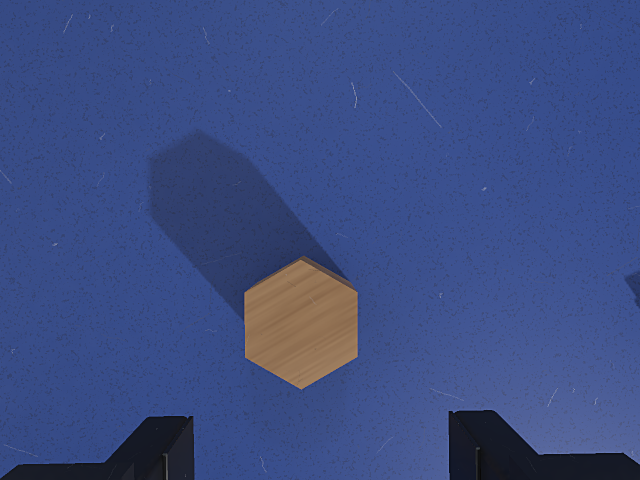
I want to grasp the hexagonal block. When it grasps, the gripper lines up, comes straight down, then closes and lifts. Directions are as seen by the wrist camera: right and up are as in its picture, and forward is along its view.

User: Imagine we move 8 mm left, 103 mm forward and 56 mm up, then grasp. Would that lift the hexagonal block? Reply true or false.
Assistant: false

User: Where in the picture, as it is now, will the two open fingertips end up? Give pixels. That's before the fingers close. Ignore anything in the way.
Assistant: (236, 246) and (372, 244)

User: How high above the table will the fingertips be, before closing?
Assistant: 13 mm
